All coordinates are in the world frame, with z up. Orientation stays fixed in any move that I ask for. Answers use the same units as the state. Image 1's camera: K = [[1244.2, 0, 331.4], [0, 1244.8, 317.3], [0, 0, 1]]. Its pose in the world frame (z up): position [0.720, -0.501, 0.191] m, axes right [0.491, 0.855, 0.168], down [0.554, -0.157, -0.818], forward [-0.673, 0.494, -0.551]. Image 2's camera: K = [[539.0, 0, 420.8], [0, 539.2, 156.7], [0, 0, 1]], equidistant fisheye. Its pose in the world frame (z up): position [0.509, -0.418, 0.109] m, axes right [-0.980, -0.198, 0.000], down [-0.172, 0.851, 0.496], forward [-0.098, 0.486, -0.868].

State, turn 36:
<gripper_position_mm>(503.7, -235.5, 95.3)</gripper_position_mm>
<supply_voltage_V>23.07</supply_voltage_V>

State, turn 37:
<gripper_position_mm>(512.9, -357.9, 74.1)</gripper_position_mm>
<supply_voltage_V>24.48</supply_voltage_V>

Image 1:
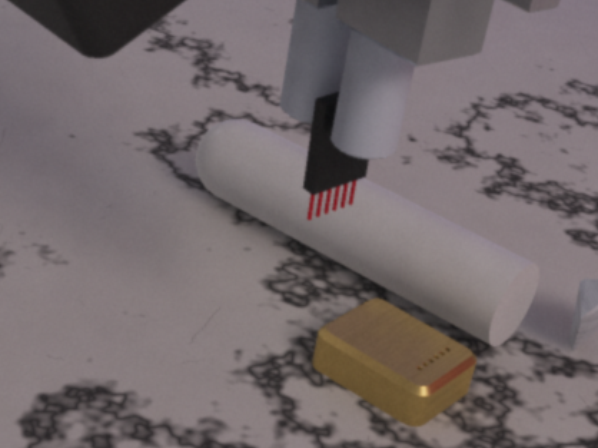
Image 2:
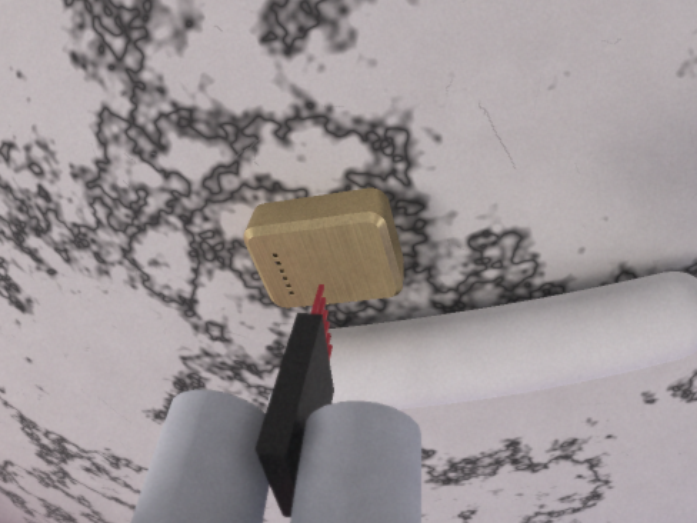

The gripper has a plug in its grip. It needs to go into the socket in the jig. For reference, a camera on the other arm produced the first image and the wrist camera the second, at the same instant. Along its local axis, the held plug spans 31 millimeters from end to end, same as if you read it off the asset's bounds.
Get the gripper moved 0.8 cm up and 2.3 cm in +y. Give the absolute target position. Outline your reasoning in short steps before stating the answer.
Now at (512.9, -357.9, 74.1)
Move by (0.0, 23.0, 8.0)
x: 512.9 + 0.0 = 512.9
y: -357.9 + 23.0 = -334.9
z: 74.1 + 8.0 = 82.1
Final answer: (512.9, -334.9, 82.1)
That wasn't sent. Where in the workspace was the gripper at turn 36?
(503.7, -235.5, 95.3)
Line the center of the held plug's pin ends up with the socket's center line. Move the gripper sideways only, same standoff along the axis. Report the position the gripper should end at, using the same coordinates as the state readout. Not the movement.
(526.5, -327.0, 74.1)
